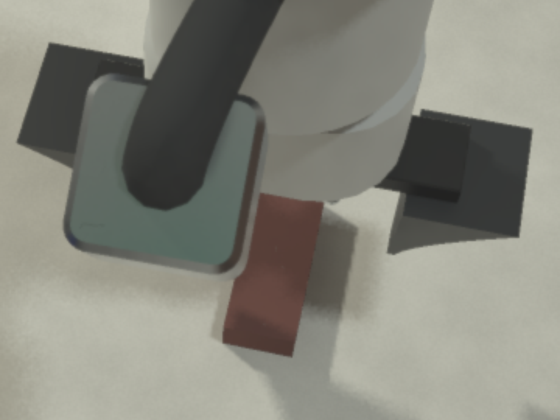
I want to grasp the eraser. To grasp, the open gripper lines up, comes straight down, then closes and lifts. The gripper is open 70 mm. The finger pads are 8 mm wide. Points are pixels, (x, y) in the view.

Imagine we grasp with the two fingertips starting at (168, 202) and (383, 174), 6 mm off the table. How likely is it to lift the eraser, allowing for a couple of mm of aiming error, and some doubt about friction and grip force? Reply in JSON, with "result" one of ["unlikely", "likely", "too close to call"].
{"result": "too close to call"}
